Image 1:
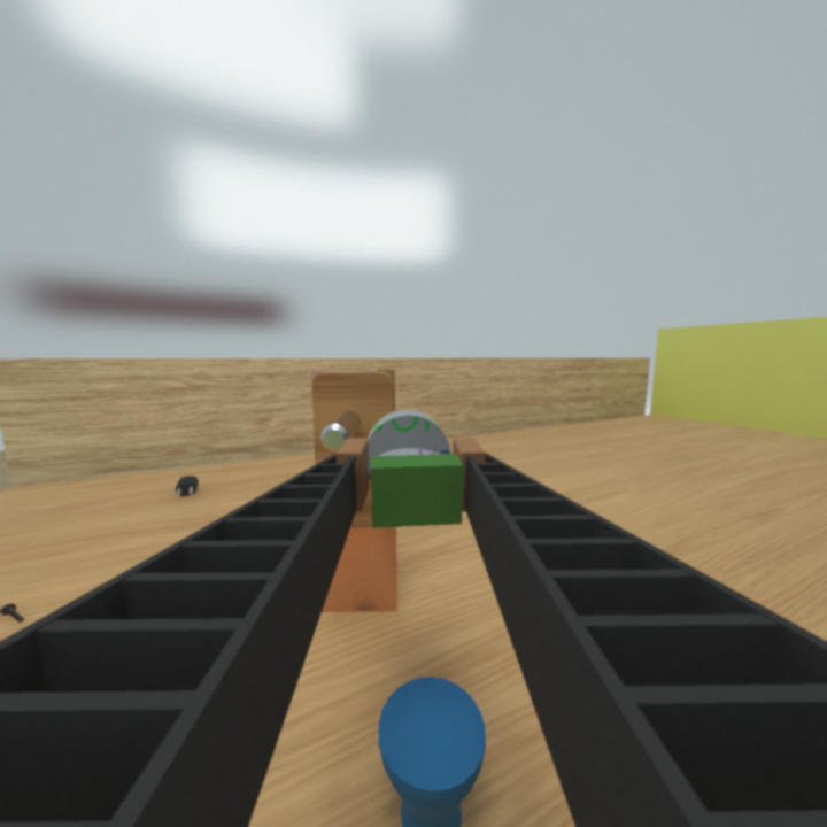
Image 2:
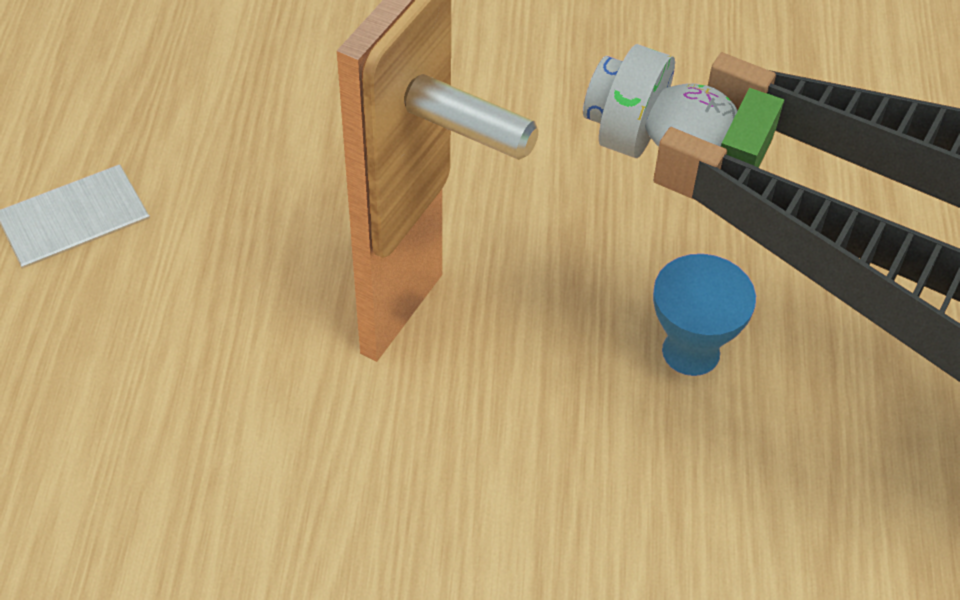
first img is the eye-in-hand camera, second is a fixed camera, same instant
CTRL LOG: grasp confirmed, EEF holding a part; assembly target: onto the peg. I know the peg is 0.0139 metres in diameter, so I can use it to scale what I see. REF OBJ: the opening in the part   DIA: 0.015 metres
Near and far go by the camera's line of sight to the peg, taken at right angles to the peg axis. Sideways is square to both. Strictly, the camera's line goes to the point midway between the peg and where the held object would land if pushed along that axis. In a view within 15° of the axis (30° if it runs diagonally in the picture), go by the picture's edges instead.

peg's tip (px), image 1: (333, 438)
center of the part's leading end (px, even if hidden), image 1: (404, 444)
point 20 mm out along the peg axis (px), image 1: (323, 449)
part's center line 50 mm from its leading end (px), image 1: (414, 483)
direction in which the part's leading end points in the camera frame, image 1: [-0.09, -0.16, 0.98]
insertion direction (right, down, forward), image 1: [-0.01, -0.14, 0.99]
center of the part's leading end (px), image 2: (595, 86)
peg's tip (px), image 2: (531, 142)
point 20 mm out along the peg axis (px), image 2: (585, 165)
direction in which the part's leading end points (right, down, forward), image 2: [-0.90, -0.36, 0.23]
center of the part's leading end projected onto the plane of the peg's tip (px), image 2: (580, 80)
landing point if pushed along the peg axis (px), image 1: (405, 441)
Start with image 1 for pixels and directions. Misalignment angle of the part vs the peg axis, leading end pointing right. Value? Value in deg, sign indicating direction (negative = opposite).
-4
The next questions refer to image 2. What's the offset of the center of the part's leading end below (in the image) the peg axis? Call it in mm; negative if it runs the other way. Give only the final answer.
-25.3
